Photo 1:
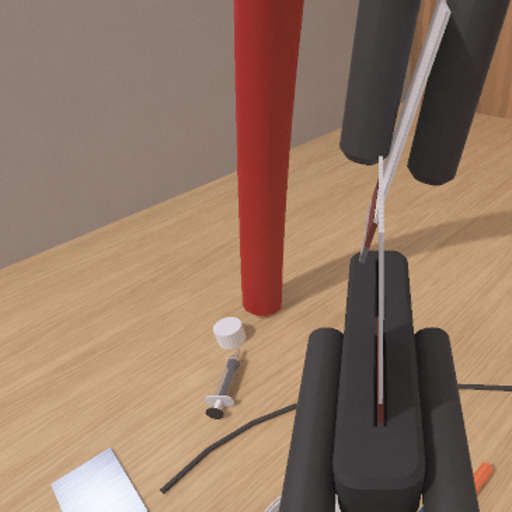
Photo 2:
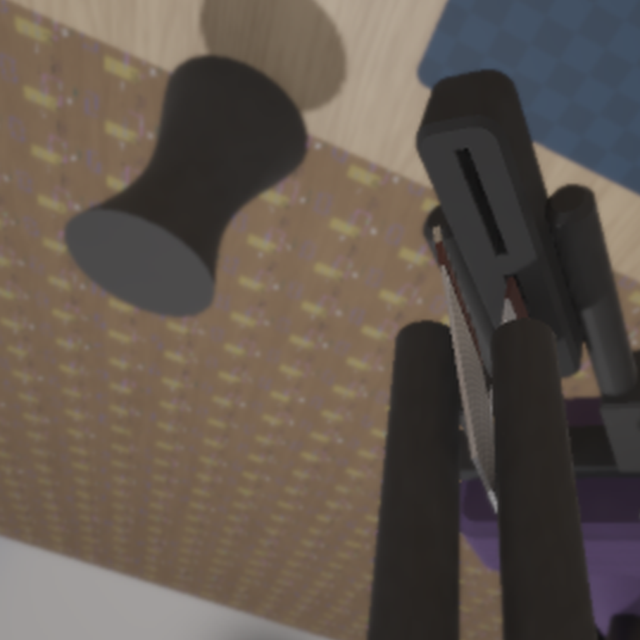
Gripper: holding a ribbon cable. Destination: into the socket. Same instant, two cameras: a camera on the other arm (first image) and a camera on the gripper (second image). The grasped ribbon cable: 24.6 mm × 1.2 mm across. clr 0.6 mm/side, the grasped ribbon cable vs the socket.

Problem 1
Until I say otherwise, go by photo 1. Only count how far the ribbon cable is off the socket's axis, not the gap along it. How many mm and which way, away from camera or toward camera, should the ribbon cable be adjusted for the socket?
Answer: 2.1 mm away from the camera.

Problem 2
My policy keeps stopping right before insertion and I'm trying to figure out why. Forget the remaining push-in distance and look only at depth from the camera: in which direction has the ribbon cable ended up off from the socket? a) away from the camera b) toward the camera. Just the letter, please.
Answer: b

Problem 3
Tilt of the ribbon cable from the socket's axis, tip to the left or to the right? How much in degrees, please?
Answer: left, 18 degrees

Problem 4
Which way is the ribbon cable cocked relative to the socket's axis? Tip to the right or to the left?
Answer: left

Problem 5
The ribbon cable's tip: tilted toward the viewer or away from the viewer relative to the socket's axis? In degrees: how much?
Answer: 0 degrees

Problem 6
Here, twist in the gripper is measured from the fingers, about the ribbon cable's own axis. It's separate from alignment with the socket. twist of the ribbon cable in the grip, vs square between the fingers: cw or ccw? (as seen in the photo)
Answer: ccw

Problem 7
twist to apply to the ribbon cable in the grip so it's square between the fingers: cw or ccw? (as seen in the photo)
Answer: cw

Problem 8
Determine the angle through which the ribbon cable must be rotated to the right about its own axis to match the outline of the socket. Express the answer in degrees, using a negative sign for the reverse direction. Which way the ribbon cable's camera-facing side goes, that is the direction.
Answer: 4

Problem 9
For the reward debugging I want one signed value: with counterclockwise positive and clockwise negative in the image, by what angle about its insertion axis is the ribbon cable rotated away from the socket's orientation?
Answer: -4°
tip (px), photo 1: [366, 234]
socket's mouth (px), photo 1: [380, 285]
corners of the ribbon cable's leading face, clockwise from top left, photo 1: [368, 209], [372, 211], [364, 263], [358, 262]
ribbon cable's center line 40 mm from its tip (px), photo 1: [431, 41]
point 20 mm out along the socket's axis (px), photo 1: [380, 217]
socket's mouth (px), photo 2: [483, 205]
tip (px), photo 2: [455, 279]
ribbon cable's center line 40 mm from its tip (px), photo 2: [490, 470]
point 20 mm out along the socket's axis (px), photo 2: [465, 282]
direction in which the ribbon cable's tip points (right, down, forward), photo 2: [-0.14, -0.69, 0.71]
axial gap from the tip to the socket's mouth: 16.7 mm
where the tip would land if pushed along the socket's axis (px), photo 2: [470, 216]
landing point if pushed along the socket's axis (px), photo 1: [367, 289]
